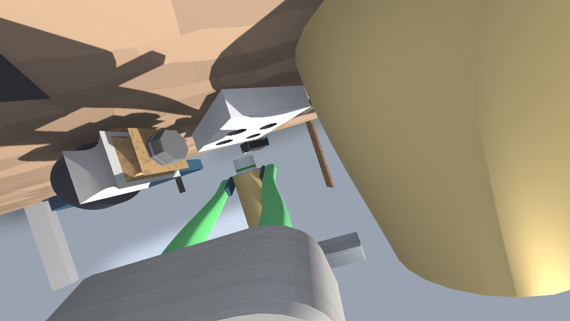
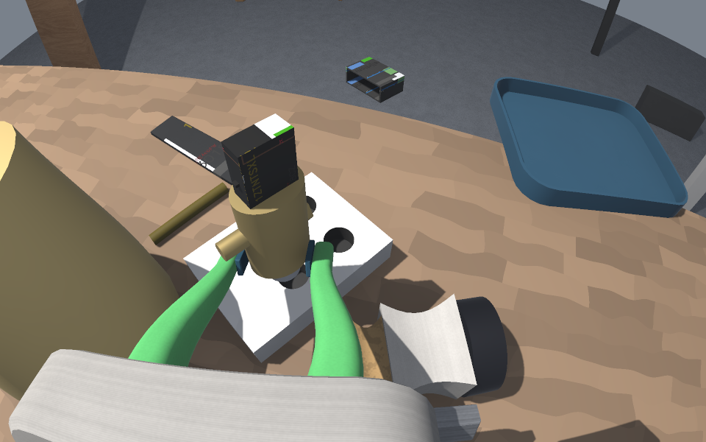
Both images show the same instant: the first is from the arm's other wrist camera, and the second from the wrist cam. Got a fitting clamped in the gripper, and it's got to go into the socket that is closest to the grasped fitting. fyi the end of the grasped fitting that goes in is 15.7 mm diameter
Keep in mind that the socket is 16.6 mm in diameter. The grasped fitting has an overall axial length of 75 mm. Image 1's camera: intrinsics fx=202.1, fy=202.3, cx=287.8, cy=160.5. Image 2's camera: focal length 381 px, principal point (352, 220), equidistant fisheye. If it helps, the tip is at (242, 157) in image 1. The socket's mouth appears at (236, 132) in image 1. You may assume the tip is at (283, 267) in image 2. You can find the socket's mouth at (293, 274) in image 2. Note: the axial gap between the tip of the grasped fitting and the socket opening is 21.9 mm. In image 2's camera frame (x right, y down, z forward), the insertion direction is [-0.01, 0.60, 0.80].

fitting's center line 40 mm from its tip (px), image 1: (258, 206)
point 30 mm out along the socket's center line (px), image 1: (248, 167)
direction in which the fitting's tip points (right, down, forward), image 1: [-0.30, -0.95, -0.04]
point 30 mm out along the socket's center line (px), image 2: (285, 241)
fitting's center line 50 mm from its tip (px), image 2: (267, 191)
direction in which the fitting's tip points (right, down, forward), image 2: [-0.04, 0.62, 0.78]
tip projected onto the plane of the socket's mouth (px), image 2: (289, 289)
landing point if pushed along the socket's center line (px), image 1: (233, 130)
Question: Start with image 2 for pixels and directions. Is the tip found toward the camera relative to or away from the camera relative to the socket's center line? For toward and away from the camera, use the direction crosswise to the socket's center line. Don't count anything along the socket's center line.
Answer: toward
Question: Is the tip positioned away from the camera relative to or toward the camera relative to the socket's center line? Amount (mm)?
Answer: toward, 7.6 mm
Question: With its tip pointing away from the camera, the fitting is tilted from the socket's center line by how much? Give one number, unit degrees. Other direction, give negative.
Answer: -1.0
